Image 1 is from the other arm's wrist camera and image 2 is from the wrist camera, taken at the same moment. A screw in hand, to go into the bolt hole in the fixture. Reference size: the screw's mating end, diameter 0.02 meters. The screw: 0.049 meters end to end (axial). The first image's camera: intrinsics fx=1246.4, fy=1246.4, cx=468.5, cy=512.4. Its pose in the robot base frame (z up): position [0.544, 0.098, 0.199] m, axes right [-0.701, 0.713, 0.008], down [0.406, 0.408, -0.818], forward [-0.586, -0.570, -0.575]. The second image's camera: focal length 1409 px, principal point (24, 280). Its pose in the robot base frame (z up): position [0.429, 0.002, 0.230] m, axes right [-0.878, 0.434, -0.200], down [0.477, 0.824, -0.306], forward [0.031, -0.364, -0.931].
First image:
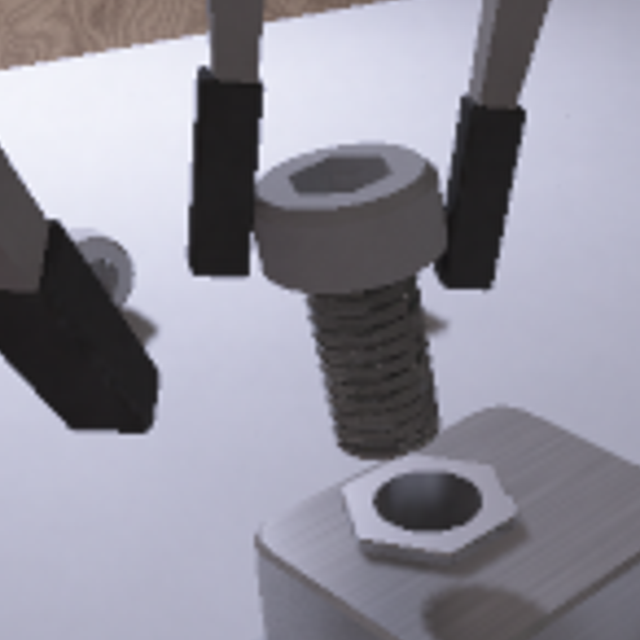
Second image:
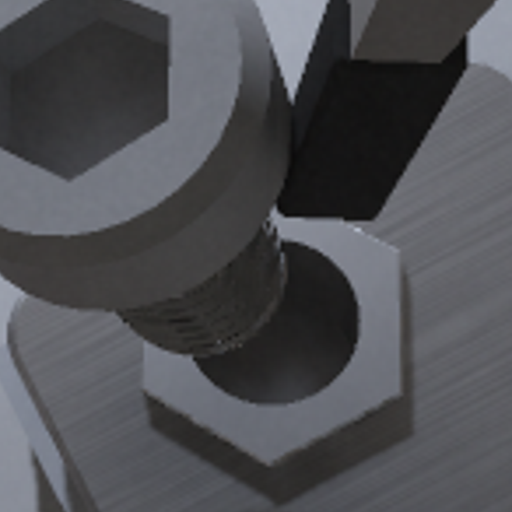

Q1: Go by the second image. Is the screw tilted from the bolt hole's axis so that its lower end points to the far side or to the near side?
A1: near side
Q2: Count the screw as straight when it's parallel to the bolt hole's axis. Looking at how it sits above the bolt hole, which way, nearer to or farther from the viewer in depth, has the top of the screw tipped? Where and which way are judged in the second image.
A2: Away from the viewer
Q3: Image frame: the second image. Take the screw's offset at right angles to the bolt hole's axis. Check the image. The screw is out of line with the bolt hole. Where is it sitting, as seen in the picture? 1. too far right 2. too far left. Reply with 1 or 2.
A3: 2
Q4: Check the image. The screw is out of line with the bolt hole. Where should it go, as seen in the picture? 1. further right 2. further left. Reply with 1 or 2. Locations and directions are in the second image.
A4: 1
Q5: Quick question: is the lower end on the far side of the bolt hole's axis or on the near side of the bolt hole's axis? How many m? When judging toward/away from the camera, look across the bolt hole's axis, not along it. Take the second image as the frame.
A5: far side, 0.0022 m
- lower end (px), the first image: (388, 432)
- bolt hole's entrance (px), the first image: (428, 500)
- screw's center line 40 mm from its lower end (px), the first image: (349, 226)
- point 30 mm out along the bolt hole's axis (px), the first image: (426, 359)
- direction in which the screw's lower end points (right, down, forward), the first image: [0.12, 0.80, 0.59]
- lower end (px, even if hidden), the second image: (200, 274)
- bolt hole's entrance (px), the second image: (271, 320)
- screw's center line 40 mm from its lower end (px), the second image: (103, 123)
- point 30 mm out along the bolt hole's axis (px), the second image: (260, 236)
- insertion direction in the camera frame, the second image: [0.20, 0.31, 0.93]
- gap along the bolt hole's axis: 0.0156 m
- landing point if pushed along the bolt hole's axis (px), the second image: (211, 314)
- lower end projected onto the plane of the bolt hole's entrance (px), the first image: (390, 503)
